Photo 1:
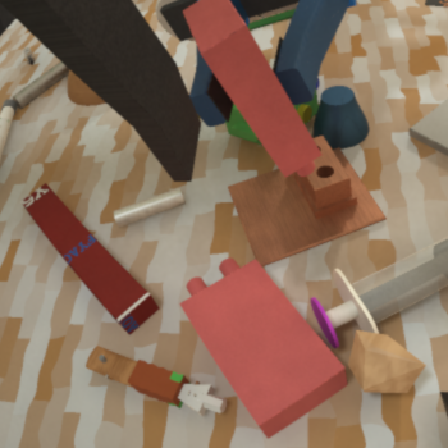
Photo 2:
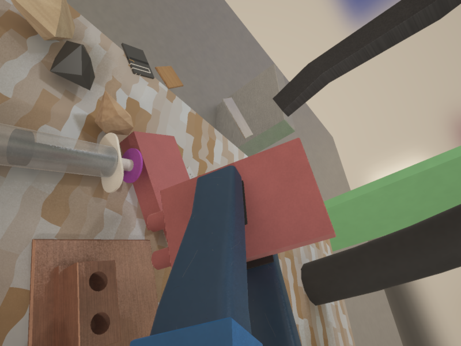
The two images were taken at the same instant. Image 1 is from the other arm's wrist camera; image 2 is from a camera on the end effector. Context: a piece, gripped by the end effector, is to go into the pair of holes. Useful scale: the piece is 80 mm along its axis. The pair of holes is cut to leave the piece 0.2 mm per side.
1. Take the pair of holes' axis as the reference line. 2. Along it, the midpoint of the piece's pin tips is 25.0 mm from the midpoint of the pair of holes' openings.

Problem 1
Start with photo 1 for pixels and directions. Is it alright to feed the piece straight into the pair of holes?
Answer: Not yet. Swing the piece's back end 16° right and 3° away from the camera, pivoting on its tip. Move the piece 8.8 mm right and 23.0 mm away from the camera. Then slide it straight in.
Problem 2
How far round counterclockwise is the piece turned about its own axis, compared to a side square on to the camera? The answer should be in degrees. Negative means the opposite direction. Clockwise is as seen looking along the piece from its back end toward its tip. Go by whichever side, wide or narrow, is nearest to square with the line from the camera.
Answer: -1
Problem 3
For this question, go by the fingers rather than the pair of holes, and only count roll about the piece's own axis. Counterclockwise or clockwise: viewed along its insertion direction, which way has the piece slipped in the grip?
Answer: It has slipped counterclockwise in the grip.
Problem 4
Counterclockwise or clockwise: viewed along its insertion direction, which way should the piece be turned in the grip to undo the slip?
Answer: It should be turned clockwise in the grip.
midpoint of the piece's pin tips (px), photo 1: [299, 157]
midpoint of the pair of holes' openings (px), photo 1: [318, 160]
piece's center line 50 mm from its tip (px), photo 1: [248, 77]
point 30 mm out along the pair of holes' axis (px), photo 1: [312, 114]
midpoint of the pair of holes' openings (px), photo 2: [99, 301]
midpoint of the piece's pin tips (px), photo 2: [153, 241]
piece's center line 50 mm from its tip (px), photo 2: [249, 209]
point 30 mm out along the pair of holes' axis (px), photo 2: [138, 286]
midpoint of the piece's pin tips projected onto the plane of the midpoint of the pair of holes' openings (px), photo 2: [123, 256]
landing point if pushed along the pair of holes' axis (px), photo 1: [306, 195]
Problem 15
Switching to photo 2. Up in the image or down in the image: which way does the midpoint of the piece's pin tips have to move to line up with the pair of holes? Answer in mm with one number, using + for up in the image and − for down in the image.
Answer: -15.2
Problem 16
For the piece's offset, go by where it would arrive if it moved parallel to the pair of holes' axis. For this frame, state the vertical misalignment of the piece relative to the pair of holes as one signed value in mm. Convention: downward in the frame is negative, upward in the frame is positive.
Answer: +15.2 mm
